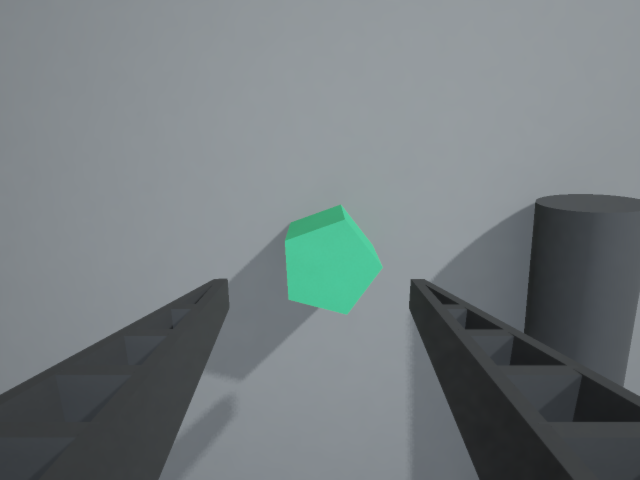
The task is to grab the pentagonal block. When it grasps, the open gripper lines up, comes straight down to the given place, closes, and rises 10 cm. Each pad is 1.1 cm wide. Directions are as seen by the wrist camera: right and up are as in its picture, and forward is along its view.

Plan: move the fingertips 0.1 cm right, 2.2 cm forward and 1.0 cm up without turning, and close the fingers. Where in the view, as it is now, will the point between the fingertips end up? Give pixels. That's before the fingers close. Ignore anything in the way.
(321, 263)

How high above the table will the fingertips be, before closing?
2.6 cm

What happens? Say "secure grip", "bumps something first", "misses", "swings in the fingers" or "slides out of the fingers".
secure grip
